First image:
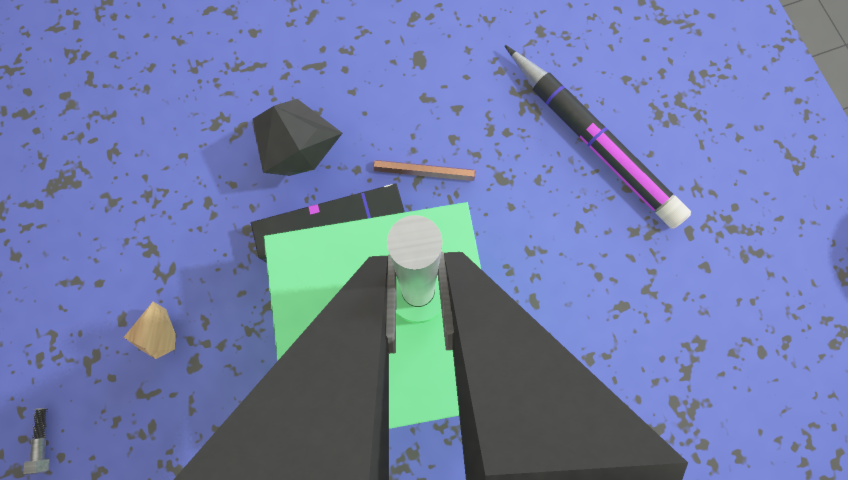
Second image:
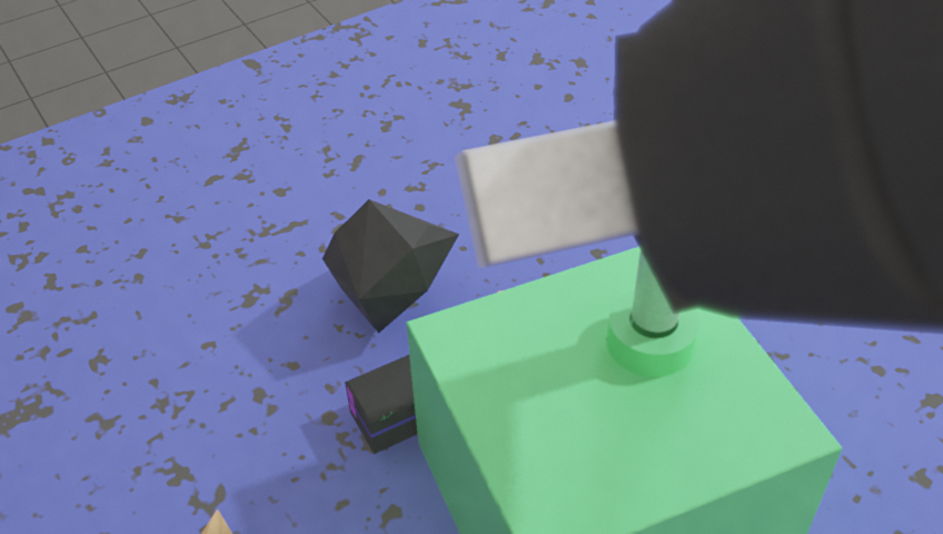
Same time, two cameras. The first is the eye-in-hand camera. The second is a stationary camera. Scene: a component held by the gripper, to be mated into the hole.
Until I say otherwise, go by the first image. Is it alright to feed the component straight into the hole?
Yes. It's lined up and straight, so guide it straight in.
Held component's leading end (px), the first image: (418, 289)
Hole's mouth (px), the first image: (418, 290)
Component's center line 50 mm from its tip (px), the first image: (416, 262)
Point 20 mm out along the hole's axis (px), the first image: (417, 281)
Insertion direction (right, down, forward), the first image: [-0.02, 0.23, 0.97]
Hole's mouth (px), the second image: (653, 319)
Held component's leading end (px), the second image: (655, 314)
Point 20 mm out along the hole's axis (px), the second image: (663, 257)
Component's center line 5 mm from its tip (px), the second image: (657, 299)
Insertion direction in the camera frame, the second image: [0.02, 0.70, 0.72]
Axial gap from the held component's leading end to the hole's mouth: 2.2 mm
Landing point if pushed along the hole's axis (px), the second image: (654, 320)
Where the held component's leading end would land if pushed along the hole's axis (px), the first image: (418, 290)
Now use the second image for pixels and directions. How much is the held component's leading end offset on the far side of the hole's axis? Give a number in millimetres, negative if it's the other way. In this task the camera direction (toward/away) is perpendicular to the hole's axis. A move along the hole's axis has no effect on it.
-0.1
